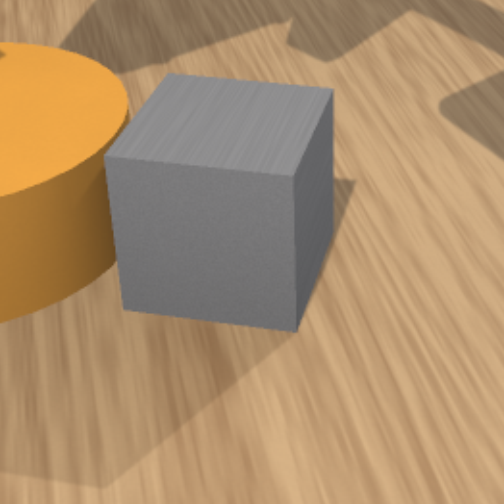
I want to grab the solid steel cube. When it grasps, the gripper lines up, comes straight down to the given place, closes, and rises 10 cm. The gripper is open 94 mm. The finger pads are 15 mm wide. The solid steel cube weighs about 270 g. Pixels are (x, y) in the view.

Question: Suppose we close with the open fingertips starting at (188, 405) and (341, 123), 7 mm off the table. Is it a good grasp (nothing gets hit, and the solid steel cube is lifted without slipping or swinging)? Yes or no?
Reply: Yes
